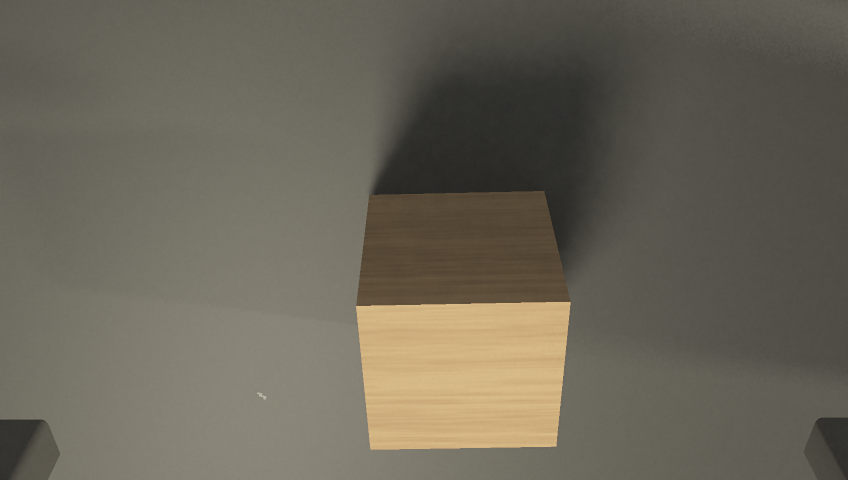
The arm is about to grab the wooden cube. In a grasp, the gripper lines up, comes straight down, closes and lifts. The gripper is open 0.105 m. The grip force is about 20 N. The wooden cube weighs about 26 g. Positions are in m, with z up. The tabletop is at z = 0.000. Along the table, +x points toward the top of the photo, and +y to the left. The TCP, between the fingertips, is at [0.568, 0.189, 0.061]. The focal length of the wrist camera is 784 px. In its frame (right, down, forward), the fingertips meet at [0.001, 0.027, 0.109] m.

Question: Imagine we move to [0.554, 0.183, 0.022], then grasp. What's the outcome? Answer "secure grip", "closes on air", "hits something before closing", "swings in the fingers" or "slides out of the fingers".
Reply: secure grip

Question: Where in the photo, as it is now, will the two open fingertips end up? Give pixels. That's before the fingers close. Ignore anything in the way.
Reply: [190, 330] and [741, 328]

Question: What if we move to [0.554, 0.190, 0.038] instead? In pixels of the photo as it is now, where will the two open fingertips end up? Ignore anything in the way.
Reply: [127, 390] and [729, 388]

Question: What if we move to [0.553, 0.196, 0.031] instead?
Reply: [106, 366] and [681, 364]

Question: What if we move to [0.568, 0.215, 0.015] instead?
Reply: [13, 248] and [572, 246]
